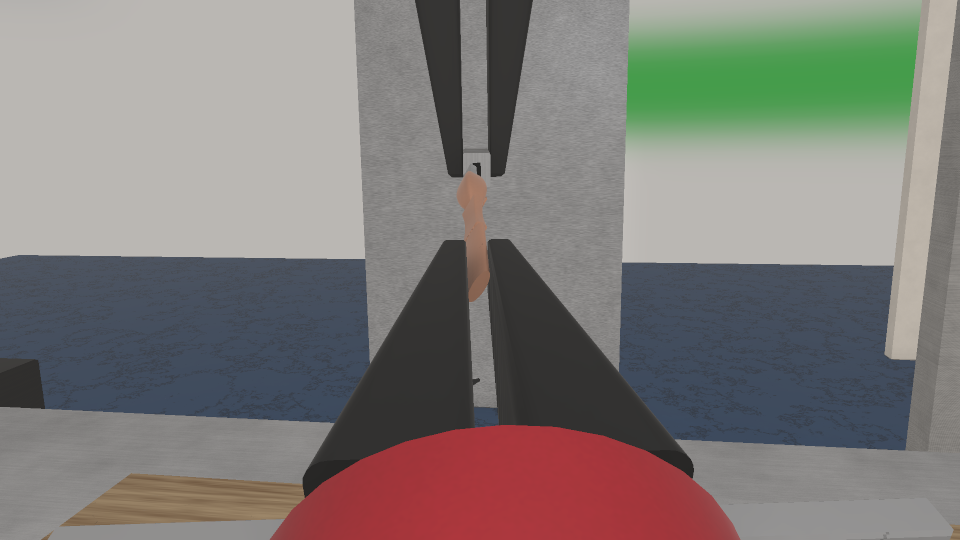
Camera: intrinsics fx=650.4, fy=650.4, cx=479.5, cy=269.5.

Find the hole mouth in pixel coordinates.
[476, 170]

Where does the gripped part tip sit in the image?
[470, 170]

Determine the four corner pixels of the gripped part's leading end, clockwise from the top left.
[470, 163], [476, 166], [469, 177], [464, 174]

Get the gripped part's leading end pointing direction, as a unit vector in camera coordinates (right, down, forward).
[-0.04, -0.44, 0.90]

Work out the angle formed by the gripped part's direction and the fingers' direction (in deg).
0

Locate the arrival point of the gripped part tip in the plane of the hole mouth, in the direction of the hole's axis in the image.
[469, 168]

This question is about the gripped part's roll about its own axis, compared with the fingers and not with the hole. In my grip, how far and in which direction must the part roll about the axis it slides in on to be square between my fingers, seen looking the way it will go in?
29° counterclockwise

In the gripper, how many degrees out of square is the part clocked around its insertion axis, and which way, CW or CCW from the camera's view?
29° CW

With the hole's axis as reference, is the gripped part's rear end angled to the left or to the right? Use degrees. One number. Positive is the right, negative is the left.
1

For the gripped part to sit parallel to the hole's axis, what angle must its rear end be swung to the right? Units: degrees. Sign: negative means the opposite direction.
-1

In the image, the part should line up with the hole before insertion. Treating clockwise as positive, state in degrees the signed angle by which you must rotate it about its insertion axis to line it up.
-29°

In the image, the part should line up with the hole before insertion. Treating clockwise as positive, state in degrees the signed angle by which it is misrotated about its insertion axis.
+29°

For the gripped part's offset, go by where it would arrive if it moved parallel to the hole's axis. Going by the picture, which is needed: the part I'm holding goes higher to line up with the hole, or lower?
lower

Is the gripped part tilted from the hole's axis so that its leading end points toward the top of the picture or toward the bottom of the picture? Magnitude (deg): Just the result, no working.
11 degrees up

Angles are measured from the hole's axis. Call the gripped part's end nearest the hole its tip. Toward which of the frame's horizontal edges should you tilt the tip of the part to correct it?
Toward the bottom edge
